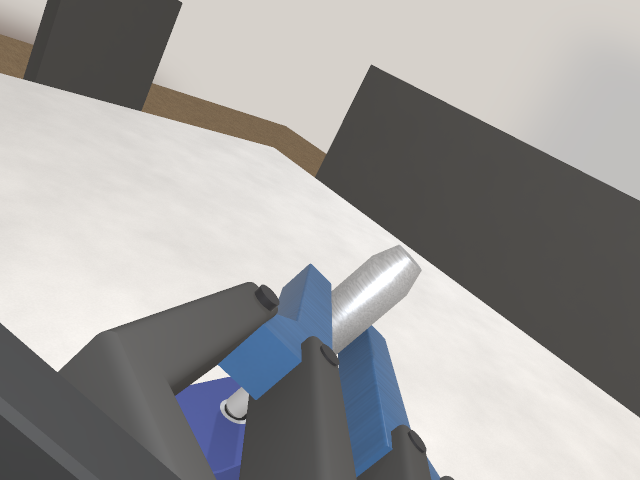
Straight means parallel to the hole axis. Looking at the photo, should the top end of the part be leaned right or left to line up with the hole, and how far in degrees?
Left, 20°

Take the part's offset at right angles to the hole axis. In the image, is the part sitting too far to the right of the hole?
No

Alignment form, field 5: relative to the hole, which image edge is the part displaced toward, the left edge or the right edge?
Left edge

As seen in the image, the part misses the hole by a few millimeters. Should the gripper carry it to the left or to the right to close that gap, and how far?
To the right, 1.1 mm

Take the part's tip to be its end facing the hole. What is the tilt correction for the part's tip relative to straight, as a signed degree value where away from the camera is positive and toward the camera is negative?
+6°

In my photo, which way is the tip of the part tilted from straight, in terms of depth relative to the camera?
Toward the camera

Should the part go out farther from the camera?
Yes
